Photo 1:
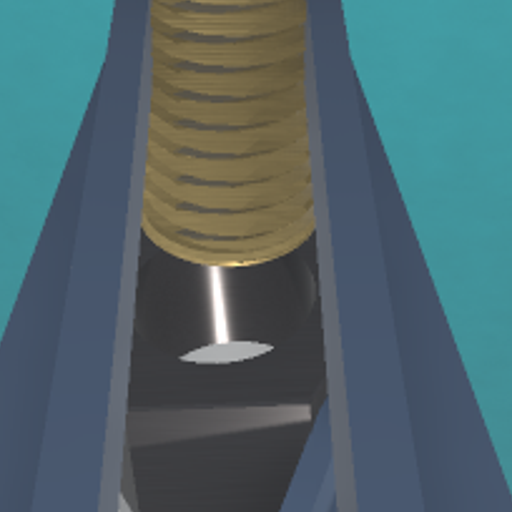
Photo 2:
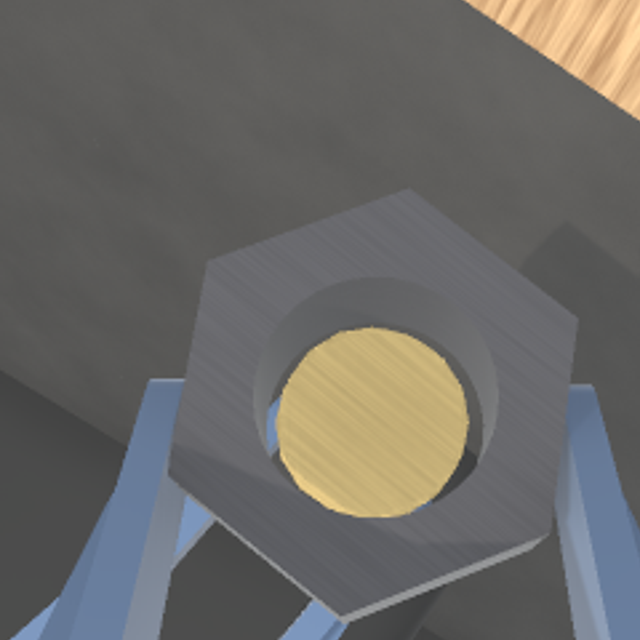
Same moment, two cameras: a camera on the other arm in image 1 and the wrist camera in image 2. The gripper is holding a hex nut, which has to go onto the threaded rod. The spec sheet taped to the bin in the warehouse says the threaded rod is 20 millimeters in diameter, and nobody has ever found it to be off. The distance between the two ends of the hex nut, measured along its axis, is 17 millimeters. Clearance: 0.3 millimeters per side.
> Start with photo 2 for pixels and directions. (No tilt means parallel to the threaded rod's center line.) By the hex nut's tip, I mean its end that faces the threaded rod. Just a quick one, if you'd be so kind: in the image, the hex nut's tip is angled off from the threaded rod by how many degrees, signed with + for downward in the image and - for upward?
+6°
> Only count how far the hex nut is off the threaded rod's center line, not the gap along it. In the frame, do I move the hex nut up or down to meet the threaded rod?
up
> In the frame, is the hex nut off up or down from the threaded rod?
down
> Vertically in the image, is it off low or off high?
Low
